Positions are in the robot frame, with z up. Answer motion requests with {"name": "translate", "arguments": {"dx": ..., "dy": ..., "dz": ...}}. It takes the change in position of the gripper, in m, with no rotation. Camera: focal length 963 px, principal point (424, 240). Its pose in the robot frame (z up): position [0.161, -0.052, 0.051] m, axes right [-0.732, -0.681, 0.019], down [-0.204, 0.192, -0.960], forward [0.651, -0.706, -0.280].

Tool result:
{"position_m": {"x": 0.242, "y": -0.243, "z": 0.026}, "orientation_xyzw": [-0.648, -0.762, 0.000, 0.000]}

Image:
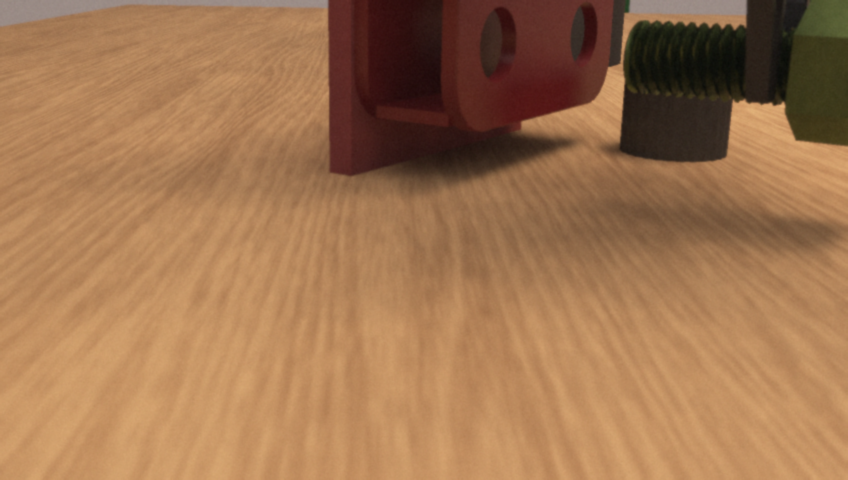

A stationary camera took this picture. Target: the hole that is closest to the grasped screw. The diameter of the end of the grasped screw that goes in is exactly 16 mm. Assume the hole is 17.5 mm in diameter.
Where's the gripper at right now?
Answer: {"x": 0.242, "y": -0.243, "z": 0.026}
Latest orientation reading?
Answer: [-0.648, -0.762, 0.000, 0.000]
